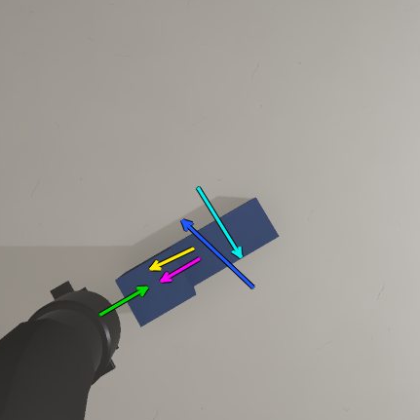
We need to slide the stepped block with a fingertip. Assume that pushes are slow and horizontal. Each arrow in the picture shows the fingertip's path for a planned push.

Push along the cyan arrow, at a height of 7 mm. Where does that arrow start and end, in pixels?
From [198, 188] to [240, 256]

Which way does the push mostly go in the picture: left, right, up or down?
down

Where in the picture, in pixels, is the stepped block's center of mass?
[179, 269]

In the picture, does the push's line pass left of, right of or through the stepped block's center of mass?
Right of it

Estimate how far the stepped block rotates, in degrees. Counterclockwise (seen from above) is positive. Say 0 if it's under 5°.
-35
